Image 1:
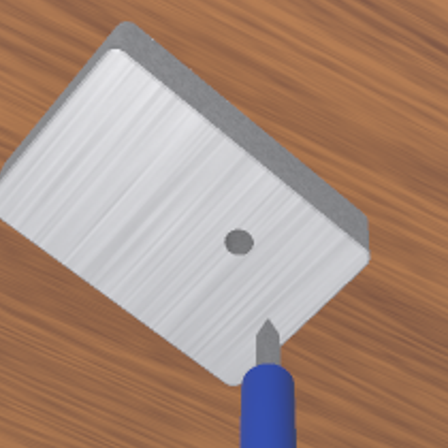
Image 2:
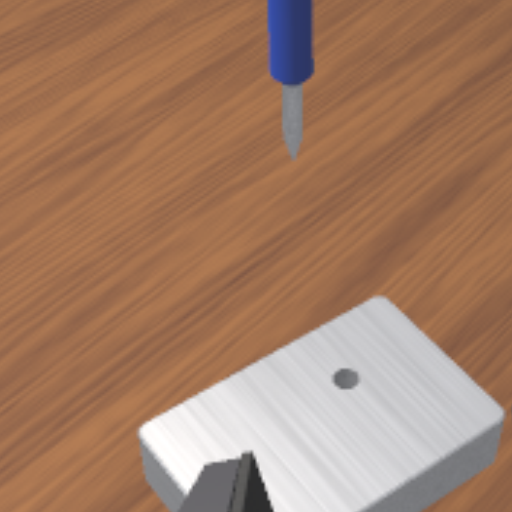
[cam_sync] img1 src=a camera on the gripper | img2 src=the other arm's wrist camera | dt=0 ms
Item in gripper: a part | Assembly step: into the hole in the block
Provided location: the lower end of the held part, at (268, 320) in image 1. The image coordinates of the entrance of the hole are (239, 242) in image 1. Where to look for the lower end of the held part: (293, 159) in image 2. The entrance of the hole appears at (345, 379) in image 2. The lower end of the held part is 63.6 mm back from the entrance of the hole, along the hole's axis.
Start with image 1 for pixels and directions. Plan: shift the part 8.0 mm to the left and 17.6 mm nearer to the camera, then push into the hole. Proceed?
No. That move goes the wrong way. Tilt the part's rear end 2° to the left, pivoting on its tip. Move the part 8.0 mm to the left and 17.6 mm further from the camera. Then guide it straight in.

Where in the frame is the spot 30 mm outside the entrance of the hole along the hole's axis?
(230, 305)

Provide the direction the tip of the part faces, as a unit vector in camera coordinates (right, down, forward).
[0.01, -0.52, 0.85]

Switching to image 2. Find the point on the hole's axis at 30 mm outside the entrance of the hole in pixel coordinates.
(350, 301)

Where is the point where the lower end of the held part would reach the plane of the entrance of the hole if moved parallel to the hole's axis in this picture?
(292, 340)

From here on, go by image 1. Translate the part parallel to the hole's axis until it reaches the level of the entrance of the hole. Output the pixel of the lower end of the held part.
(279, 180)

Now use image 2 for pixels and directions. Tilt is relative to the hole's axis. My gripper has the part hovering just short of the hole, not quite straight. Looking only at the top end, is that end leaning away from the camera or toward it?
Away from the camera.

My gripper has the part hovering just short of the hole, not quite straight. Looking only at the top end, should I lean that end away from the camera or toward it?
Toward the camera.
